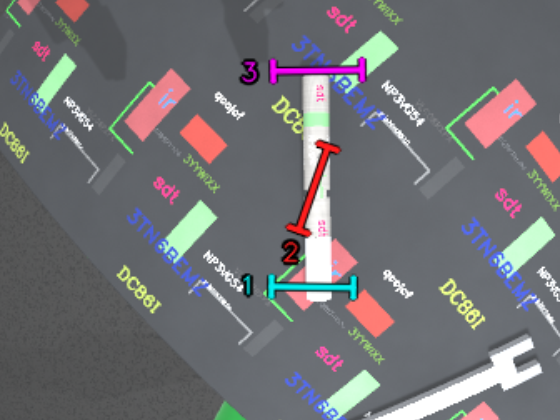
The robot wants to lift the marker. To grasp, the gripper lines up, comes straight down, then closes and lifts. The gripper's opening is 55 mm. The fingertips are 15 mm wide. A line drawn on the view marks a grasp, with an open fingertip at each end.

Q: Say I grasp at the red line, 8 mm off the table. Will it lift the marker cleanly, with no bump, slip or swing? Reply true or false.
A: false
